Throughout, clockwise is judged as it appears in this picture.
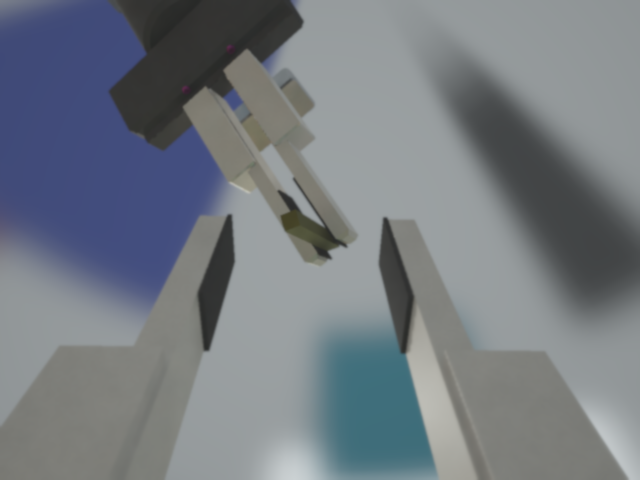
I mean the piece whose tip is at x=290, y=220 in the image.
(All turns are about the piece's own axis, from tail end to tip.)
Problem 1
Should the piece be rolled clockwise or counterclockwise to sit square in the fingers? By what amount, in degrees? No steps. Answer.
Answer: counterclockwise, 17°
